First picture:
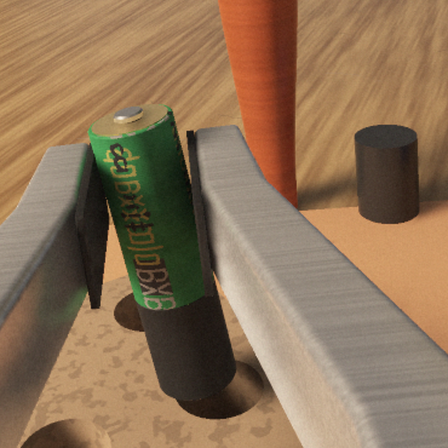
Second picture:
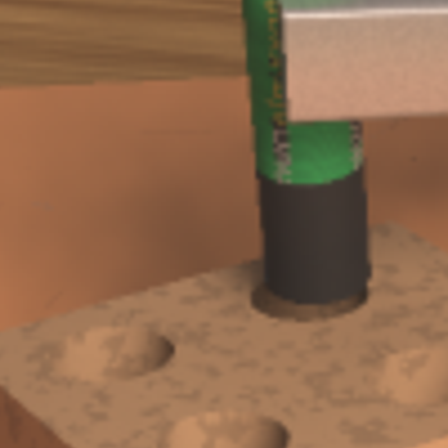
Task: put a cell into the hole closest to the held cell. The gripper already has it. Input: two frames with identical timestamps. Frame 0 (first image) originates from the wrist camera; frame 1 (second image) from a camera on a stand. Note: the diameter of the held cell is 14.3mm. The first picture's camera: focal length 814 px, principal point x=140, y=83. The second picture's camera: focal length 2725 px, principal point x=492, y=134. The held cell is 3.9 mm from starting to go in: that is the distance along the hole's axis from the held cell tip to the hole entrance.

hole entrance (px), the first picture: x=218, y=387
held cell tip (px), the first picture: x=197, y=375
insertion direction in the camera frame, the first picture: [0.14, 0.94, 0.31]
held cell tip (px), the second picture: x=318, y=279
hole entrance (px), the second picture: x=309, y=295
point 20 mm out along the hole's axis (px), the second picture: x=303, y=159
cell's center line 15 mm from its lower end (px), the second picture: x=311, y=181
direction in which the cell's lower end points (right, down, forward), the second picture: [0.03, 0.88, 0.47]
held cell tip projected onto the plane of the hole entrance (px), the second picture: x=319, y=305
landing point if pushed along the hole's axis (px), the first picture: x=200, y=393

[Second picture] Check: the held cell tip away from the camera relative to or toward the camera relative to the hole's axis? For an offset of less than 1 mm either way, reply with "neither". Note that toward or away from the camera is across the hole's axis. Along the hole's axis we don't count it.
toward

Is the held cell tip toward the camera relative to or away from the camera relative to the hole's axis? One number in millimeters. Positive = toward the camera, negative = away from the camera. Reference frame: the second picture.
3

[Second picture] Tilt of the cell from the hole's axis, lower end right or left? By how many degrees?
right, 1 degree

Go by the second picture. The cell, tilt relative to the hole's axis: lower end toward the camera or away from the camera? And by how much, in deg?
away, 6 degrees

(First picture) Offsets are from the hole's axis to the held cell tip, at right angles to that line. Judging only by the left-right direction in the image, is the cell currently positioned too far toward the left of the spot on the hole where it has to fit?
Yes

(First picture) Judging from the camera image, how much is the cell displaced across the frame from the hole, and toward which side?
3 mm toward the left
